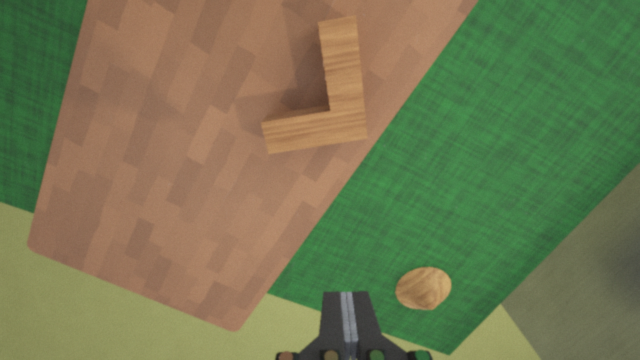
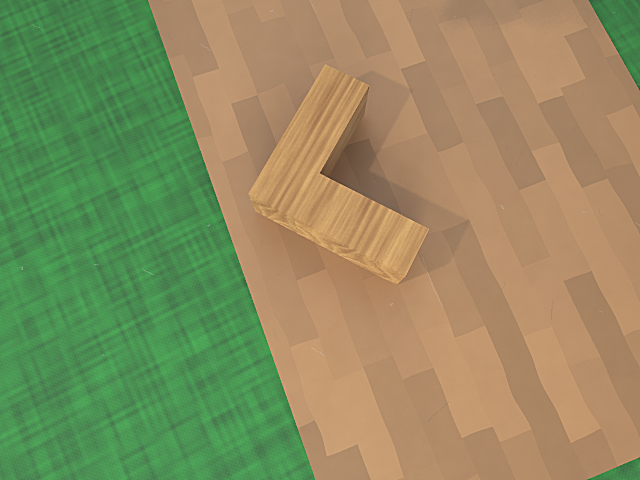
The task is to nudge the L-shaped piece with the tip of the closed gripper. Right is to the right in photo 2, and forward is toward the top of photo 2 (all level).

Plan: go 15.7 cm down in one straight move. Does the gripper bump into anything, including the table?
Yes.
